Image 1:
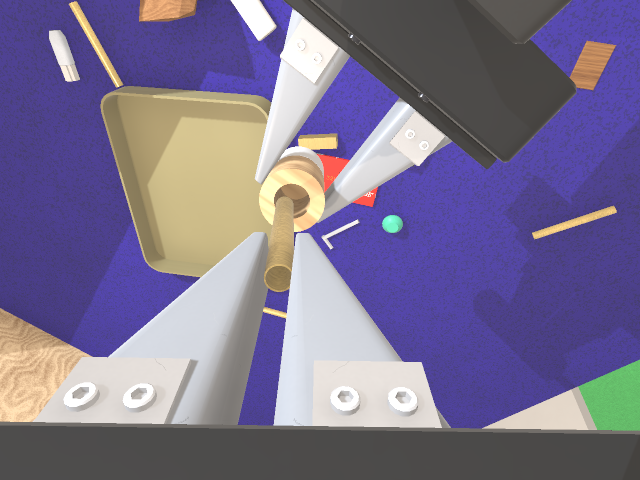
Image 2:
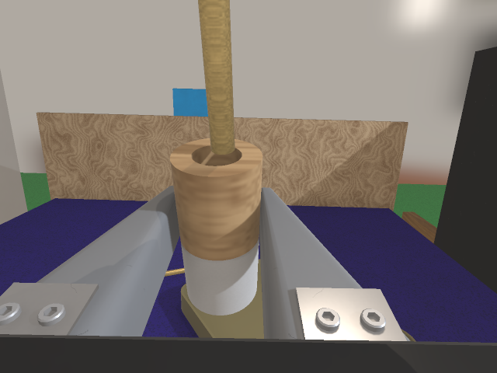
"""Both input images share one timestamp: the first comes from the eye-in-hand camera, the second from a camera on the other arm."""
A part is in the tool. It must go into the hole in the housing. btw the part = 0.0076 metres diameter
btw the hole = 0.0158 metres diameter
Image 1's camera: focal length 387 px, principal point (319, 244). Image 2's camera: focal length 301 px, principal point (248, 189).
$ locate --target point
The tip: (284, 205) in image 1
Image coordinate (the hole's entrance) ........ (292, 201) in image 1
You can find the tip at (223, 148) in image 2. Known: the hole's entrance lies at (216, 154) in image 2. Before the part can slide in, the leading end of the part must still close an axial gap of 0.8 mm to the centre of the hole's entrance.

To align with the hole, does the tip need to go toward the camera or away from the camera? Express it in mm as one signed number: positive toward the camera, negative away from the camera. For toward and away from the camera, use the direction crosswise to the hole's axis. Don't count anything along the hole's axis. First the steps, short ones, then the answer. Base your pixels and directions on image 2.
Image 2: tip at (223, 148), hole at (216, 154)
Image 1: tip at (284, 205), hole at (292, 201)
Let g be the gap along the axis, d the offset away from image 2's camera, and s the offset to the right in image 2
s ≈ 2.0 mm
In image 2 it looks 1.8 mm out along the axis: 0.91 g + 0.41 d = 1.8
In image 1 it looks 2.3 mm out along the axis: 0.3 g + 0.92 d - 0.26 s = 2.3
Solving: g = 0.7 mm, d = 2.8 mm
Final answer: 2.8
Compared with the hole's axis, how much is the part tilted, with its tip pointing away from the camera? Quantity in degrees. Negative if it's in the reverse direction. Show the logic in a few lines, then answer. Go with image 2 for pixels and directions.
If it were straight, the part would be seen about 67° from end-on
It's seen about 62° from end-on
Its back end leans 67 - 62 = 5° toward the camera, so its tip points away from the camera
Final answer: 5
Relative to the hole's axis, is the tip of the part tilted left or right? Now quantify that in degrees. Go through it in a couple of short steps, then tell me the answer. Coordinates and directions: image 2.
Tip at (223, 148)
30 mm back along its center line: (216, 46)
If it were straight, that would be at (219, 44)
The difference has a component of 3.3 px left
At about 3.81 px/mm, that's 3.3 / 3.81 = 0.9 mm
Its back end leans asin(0.9 / 30) = 2° that way, so its tip points right
Final answer: Right, 2°
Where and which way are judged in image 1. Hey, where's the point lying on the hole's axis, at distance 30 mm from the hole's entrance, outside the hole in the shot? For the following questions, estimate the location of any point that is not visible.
(286, 225)
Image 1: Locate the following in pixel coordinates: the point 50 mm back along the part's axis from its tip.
(281, 243)
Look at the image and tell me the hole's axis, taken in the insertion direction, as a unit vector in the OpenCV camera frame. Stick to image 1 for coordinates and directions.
[0.00, -0.39, 0.92]
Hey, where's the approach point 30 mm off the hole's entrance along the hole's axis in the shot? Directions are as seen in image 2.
(212, 49)
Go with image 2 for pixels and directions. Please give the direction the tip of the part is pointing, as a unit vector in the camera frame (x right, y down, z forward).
[0.00, 0.81, 0.59]
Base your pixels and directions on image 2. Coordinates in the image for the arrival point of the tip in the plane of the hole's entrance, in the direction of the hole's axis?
(223, 150)
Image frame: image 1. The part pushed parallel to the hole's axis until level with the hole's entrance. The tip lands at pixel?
(284, 204)
